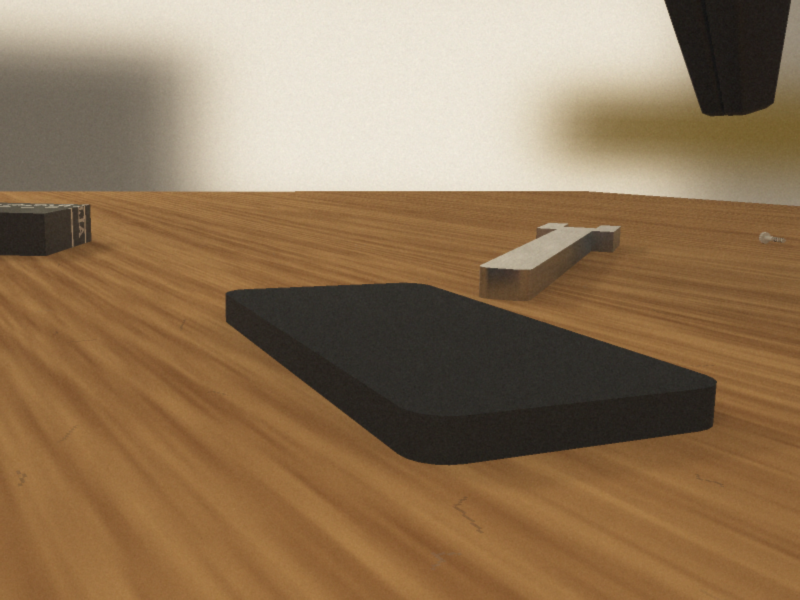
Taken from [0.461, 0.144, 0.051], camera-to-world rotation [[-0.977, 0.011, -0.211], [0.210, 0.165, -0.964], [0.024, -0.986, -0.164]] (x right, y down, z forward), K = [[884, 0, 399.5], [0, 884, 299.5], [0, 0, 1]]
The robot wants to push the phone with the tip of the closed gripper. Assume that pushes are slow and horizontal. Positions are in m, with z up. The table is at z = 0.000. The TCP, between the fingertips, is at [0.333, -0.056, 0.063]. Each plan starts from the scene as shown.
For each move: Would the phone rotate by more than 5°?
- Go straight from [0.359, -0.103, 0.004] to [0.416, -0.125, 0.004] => Yes
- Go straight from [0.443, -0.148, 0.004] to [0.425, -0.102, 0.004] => No
